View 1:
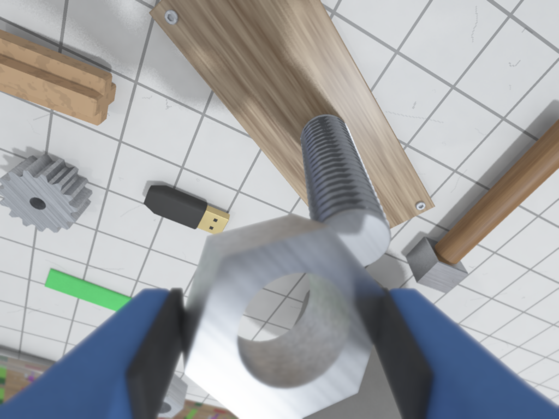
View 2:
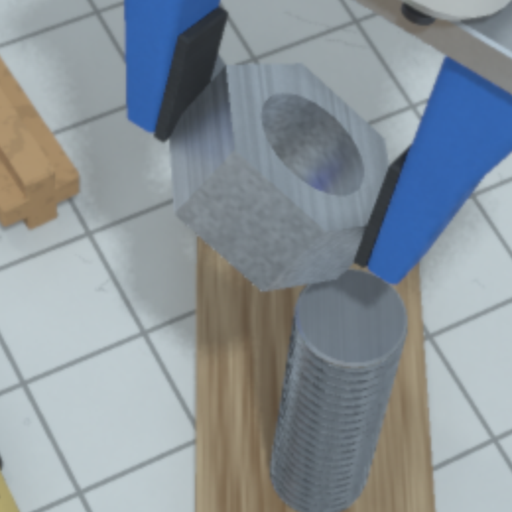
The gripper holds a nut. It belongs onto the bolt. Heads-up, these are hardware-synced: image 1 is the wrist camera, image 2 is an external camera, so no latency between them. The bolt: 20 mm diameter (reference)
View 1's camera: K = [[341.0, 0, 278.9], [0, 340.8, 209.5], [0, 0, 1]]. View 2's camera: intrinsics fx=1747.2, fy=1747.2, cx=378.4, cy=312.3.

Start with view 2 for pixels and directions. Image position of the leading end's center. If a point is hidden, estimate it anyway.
(252, 206)
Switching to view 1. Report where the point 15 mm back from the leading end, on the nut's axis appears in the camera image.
(292, 326)
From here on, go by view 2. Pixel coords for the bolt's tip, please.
(352, 315)
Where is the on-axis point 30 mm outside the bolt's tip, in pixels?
(372, 221)
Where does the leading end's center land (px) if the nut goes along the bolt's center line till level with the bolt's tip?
(247, 255)
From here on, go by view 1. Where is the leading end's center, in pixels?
(266, 295)
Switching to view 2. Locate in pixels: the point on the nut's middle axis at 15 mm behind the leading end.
(306, 151)
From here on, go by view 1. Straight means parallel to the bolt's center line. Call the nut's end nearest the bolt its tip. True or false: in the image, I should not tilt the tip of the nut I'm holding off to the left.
True
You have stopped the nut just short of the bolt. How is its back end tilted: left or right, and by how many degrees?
Right, 23°
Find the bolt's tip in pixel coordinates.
(352, 243)
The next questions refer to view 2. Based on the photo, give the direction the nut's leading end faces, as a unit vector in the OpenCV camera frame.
[-0.61, 0.55, 0.57]
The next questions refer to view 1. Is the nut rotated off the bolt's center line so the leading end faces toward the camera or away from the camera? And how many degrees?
away, 26°
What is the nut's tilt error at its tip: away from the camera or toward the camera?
The tip is off by 26° away from the camera.
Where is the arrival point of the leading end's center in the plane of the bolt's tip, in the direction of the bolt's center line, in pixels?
(268, 246)
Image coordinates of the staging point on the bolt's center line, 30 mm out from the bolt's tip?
(382, 353)
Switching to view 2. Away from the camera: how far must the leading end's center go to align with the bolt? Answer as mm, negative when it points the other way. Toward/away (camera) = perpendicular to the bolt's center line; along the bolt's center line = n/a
-8.5
